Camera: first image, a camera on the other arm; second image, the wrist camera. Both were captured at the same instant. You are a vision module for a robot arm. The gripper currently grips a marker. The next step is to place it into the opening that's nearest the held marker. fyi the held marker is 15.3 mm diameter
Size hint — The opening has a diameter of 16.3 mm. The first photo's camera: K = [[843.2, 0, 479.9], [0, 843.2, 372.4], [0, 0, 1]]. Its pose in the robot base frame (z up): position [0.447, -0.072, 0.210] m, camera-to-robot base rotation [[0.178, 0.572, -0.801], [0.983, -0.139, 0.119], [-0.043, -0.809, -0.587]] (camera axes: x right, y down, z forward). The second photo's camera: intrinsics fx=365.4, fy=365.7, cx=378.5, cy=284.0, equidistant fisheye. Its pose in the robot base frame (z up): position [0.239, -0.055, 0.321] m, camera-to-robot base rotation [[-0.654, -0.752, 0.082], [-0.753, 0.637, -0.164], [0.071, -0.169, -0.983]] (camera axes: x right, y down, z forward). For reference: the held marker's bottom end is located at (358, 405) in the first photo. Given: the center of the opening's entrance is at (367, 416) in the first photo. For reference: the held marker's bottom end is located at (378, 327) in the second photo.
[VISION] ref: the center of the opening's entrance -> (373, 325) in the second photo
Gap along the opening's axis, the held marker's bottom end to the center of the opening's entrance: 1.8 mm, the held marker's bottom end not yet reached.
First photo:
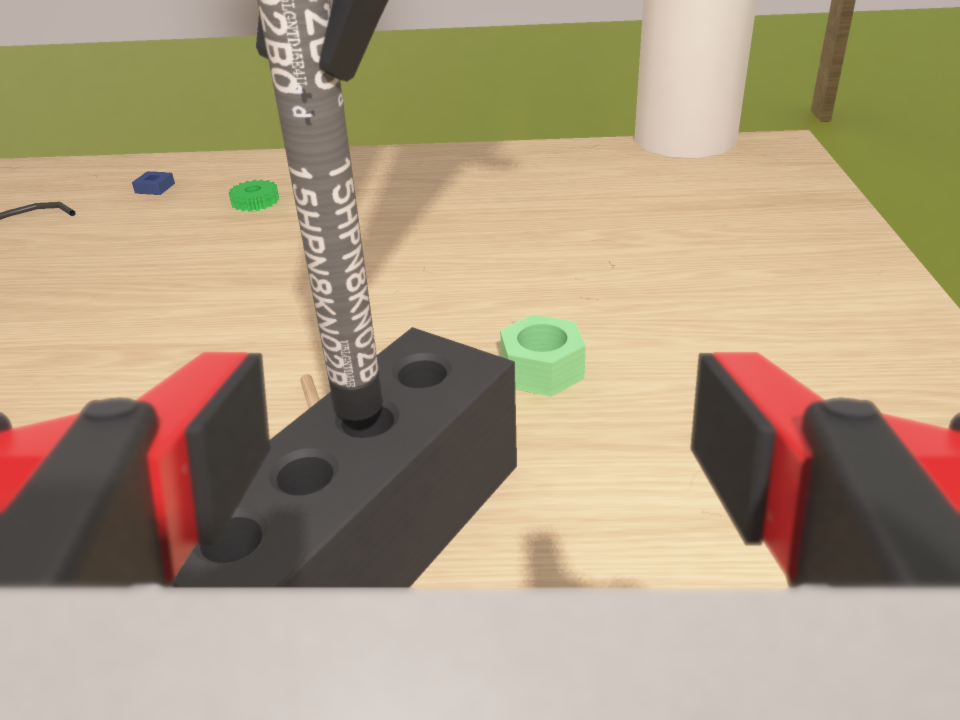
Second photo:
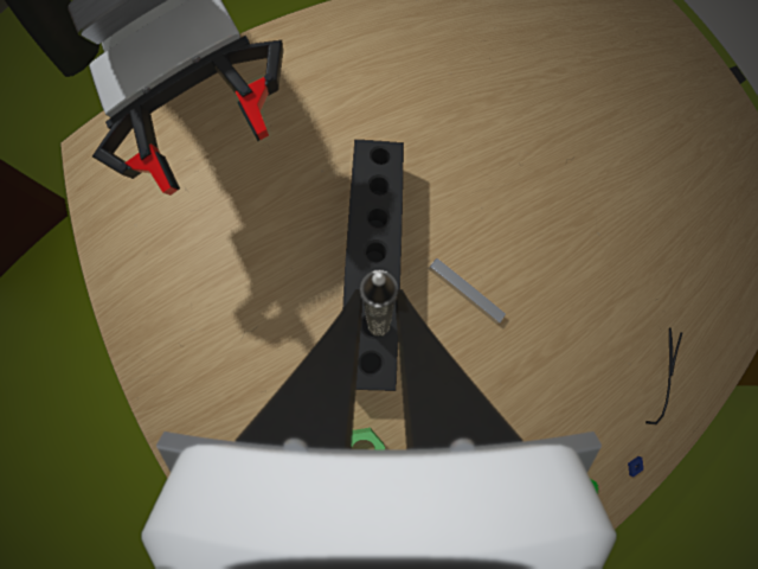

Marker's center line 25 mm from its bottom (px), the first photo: (348, 343)
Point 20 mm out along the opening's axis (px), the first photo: (358, 364)
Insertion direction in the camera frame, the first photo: [0.04, 0.81, 0.59]
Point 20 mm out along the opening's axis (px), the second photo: (374, 323)
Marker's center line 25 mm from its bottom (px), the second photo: (378, 322)
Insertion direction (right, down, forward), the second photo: [-0.07, 0.17, 0.98]
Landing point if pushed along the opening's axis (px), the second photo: (378, 327)
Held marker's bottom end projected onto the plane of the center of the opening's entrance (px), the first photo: (359, 409)
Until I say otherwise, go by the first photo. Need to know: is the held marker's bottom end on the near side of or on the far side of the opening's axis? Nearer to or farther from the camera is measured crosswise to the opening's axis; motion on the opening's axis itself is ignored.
Far side
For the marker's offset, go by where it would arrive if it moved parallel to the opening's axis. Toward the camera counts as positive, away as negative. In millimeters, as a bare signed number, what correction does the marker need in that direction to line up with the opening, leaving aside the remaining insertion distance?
4
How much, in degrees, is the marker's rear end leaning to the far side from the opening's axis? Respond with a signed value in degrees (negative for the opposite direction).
-5.9
